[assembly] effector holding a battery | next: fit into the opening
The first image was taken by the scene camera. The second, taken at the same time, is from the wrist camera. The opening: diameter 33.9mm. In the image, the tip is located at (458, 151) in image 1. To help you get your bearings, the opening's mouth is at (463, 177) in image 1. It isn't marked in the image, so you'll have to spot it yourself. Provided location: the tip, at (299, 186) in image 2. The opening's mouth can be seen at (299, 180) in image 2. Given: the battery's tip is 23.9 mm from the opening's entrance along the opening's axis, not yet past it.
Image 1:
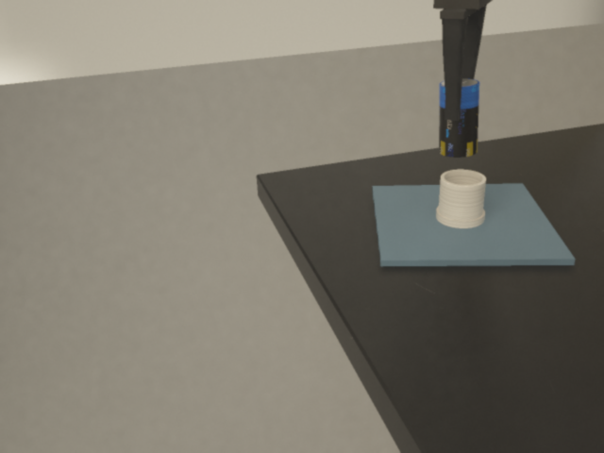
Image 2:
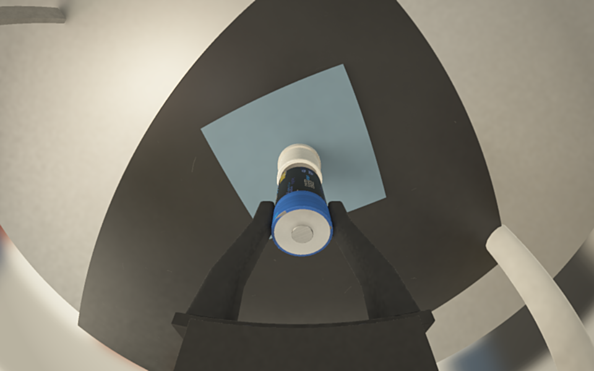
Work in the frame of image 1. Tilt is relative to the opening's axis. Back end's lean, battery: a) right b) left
b
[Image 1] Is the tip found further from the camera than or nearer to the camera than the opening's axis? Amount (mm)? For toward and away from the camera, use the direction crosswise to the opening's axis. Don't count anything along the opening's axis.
further, 1.1 mm
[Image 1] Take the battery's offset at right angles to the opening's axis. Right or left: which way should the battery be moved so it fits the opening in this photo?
right
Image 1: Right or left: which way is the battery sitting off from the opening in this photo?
left
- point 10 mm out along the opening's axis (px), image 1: (464, 167)
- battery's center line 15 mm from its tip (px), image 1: (458, 135)
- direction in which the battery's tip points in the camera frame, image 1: [0.09, 0.91, 0.41]
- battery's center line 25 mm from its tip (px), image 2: (300, 201)
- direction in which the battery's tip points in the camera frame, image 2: [-0.01, -0.40, 0.92]
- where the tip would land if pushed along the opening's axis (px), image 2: (299, 174)
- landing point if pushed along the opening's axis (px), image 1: (456, 176)
